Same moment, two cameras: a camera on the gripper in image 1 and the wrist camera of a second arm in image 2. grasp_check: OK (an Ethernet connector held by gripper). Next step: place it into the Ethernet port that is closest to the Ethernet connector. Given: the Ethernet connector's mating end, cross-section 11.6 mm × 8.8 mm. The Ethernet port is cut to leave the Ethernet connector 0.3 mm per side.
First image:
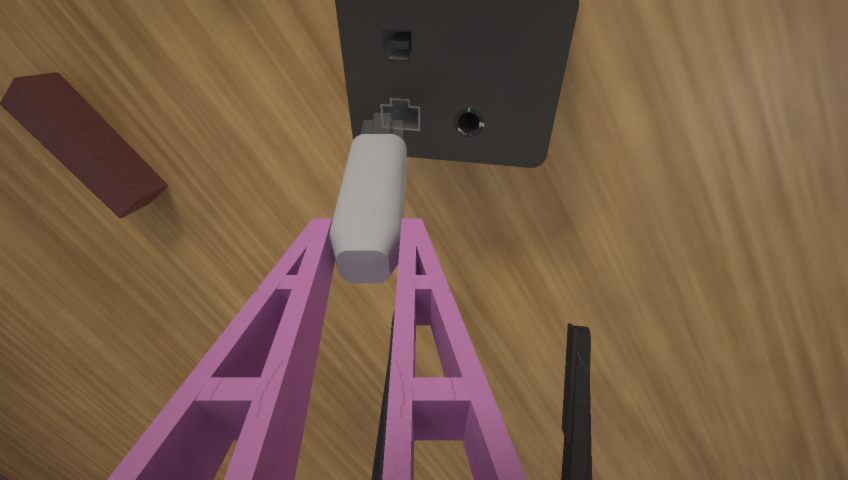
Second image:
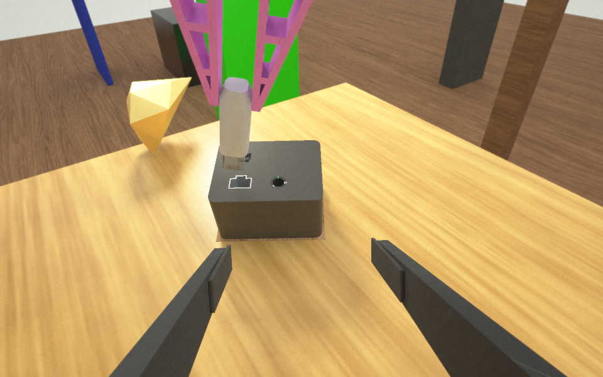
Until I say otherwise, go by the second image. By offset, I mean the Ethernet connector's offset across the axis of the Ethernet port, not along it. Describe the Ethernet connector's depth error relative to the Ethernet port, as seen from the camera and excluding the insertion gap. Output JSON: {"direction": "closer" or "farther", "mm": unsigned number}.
{"direction": "farther", "mm": 2}
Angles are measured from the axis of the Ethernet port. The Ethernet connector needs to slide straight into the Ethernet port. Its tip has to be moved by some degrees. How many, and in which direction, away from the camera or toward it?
7 degrees, toward the camera.
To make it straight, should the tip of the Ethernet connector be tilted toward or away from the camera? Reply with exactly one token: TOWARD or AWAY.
TOWARD
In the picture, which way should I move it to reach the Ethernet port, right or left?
right
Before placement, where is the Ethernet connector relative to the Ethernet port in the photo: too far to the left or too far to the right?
It's too far to the left.
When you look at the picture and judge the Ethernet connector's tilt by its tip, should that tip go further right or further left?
The tip should go further right.
